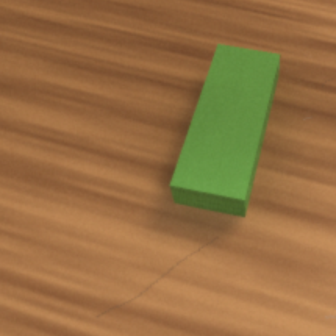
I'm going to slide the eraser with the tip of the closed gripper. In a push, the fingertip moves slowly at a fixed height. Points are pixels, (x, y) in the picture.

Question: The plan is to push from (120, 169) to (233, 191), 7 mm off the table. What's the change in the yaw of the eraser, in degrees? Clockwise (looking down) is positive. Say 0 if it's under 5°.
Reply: -38
